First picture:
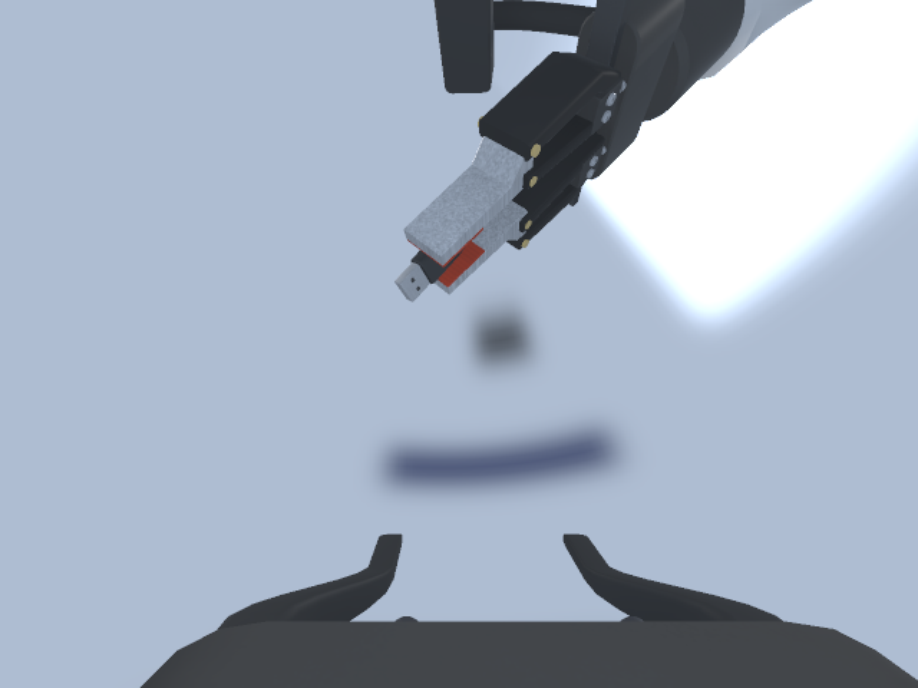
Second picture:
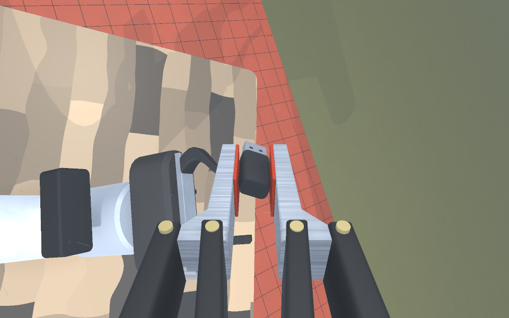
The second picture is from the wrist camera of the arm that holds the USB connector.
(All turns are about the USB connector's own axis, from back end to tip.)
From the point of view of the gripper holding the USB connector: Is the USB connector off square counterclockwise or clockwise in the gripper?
Clockwise

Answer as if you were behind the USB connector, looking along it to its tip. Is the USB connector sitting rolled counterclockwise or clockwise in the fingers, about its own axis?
Clockwise
